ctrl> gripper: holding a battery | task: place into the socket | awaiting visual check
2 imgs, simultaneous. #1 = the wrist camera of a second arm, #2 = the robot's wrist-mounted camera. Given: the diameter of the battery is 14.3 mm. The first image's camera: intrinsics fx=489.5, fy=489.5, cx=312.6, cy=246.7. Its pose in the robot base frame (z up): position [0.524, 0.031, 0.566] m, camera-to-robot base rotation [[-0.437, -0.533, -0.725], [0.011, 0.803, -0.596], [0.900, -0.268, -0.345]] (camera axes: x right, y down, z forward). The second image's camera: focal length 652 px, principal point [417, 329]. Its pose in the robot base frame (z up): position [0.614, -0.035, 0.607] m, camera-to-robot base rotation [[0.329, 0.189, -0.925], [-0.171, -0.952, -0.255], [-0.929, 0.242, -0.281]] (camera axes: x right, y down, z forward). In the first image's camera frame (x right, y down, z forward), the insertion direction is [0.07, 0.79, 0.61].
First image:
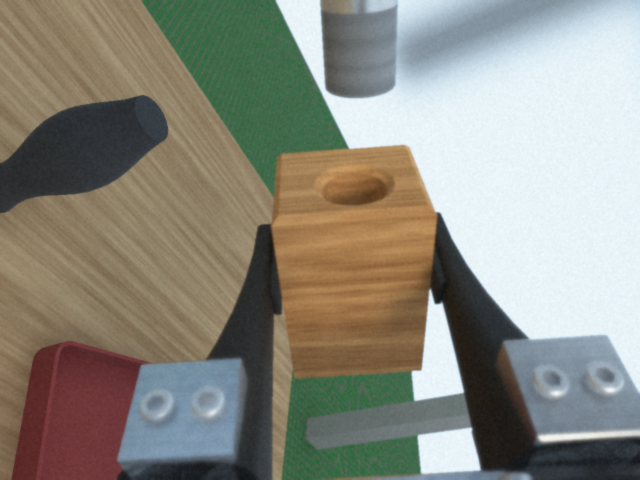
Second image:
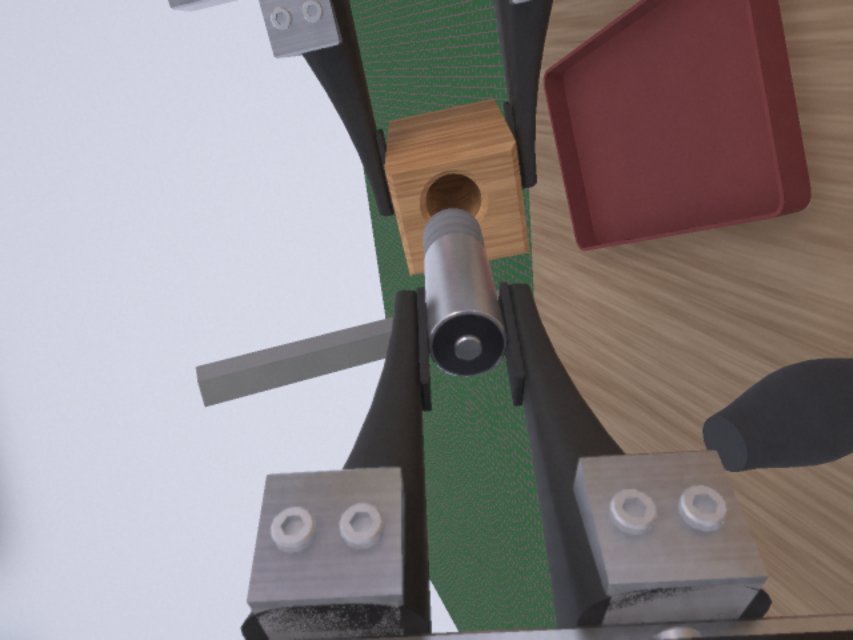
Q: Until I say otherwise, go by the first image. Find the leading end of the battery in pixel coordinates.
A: [359, 86]
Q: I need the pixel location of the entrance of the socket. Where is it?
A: [353, 183]
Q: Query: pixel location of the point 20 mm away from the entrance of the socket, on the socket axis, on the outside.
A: [351, 100]
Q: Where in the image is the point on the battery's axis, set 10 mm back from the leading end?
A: [359, 35]
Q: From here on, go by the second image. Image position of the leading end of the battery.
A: [452, 235]
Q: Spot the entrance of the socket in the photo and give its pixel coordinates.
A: [453, 203]
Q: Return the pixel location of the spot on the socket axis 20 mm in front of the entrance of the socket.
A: [458, 231]
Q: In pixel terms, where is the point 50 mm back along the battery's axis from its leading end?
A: [468, 345]
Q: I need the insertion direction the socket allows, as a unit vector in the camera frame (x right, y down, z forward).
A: [-0.01, -0.52, 0.86]
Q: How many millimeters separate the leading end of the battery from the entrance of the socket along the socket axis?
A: 22.8 mm
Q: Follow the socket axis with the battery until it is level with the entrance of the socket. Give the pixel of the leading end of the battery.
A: [447, 202]
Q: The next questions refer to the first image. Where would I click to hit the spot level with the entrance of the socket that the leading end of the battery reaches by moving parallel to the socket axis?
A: [361, 184]
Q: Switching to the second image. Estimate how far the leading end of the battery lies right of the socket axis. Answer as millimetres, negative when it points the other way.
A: -1.7
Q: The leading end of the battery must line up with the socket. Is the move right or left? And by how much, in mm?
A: Right, 1.7 mm
